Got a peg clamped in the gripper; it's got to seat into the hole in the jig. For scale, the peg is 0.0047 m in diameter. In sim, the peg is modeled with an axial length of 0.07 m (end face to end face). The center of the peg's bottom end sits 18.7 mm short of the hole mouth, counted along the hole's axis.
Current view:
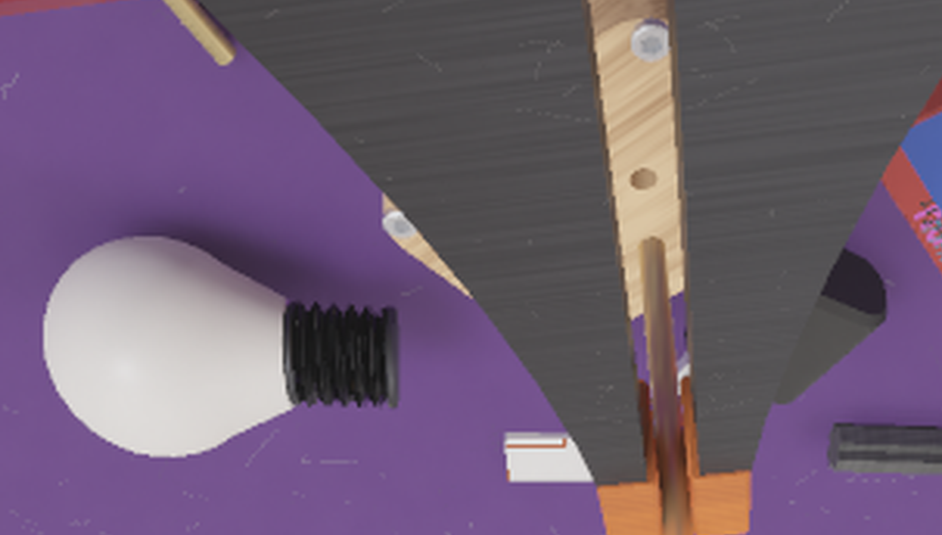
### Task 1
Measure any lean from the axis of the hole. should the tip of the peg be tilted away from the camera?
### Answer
yes

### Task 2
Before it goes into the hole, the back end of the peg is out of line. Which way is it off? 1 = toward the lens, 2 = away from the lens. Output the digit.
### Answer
2

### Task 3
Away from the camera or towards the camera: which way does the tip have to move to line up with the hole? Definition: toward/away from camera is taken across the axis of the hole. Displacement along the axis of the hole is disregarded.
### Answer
Away

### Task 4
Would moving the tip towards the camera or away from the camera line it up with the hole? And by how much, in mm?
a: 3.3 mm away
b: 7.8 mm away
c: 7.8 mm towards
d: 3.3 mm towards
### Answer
a

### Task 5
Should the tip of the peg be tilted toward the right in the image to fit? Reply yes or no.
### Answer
yes

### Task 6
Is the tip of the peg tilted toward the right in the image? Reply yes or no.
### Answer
no
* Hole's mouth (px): (643, 179)
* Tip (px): (651, 246)
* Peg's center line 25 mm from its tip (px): (663, 368)
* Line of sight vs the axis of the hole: 45 degrees
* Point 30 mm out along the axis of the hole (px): (651, 311)
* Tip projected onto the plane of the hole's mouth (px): (646, 164)
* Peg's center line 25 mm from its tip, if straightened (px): (658, 364)
